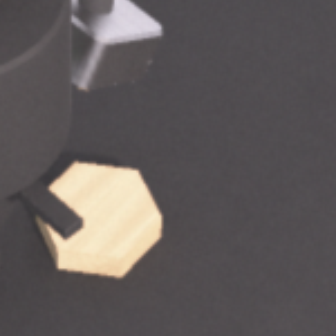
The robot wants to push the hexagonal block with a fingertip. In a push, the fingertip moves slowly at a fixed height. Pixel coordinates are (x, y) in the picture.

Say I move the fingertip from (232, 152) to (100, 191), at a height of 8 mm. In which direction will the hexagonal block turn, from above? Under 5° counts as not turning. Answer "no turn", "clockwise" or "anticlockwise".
anticlockwise
